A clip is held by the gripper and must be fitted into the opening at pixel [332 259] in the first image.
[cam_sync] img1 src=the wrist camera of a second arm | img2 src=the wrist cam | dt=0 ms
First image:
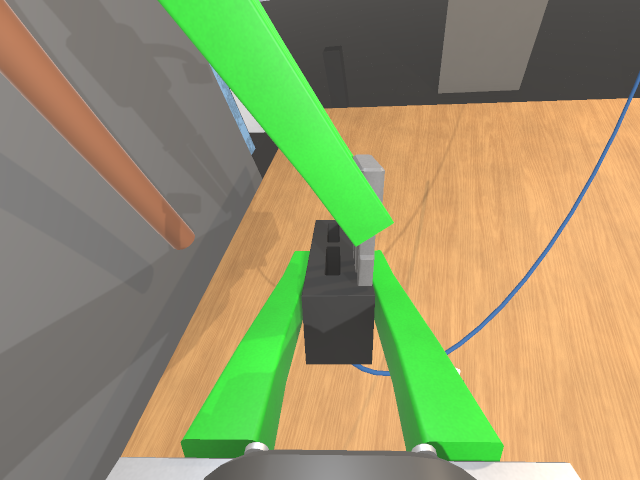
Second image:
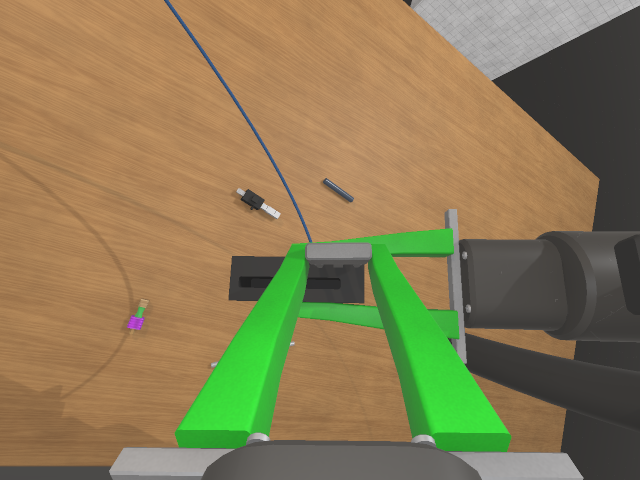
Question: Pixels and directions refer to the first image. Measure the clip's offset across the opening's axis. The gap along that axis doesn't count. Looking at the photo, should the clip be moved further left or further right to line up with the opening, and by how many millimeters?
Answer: Further left, 14.0 mm
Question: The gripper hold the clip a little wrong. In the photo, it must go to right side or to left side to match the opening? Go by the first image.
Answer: Left side
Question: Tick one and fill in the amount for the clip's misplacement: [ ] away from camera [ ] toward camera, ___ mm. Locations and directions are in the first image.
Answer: Toward camera, 14.0 mm
